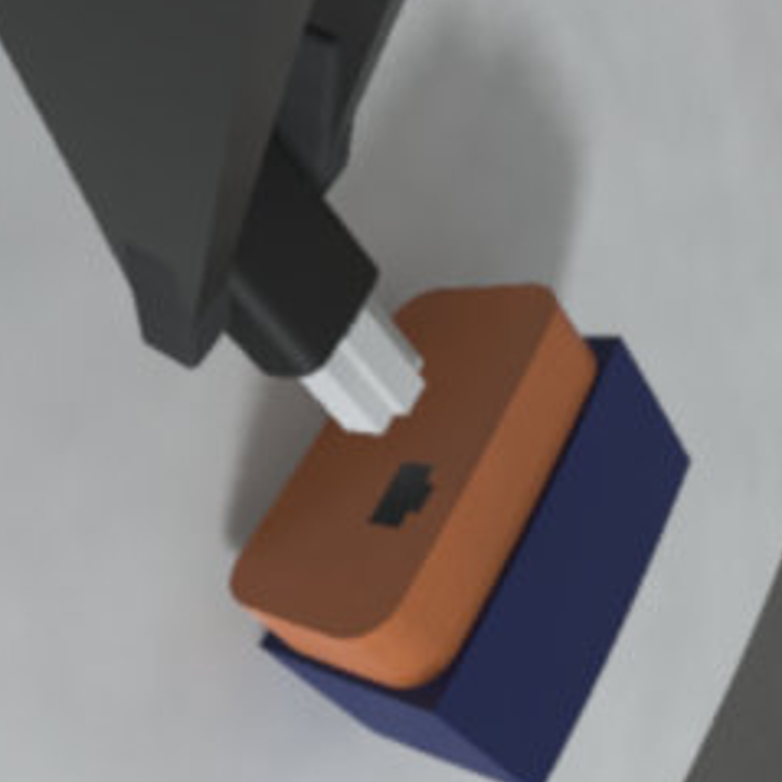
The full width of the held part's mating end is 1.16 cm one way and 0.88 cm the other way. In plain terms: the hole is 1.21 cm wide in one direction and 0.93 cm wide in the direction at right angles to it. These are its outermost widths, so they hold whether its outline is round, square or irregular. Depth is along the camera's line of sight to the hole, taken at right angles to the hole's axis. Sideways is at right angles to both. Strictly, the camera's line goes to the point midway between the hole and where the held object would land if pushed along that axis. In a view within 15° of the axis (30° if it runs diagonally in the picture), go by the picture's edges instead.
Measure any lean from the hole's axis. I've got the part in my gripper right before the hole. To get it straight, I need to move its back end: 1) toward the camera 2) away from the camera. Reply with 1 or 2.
2

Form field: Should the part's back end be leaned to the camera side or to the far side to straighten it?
The back end should be leaned 3° to the far side.

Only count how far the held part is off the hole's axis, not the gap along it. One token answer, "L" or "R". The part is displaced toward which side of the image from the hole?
R

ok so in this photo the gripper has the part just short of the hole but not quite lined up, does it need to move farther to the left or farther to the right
farther to the left

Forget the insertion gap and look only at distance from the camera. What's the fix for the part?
Move it away from the camera.
